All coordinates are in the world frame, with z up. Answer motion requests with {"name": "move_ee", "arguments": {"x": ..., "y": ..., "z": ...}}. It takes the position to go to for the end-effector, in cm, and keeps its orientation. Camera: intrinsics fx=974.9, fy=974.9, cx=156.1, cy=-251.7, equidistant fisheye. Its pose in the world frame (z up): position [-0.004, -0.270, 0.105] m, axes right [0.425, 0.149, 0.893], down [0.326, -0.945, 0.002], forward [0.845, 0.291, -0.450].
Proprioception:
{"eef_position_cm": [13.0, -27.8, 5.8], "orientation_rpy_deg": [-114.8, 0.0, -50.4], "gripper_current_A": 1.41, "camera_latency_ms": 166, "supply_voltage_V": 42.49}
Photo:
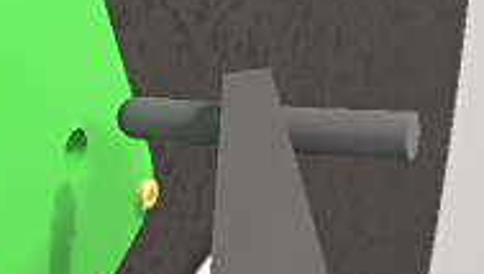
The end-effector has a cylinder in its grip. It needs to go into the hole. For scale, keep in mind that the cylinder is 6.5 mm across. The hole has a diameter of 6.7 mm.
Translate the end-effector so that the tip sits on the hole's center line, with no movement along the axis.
{"name": "move_ee", "arguments": {"x": 13.4, "y": -28.5, "z": 5.8}}
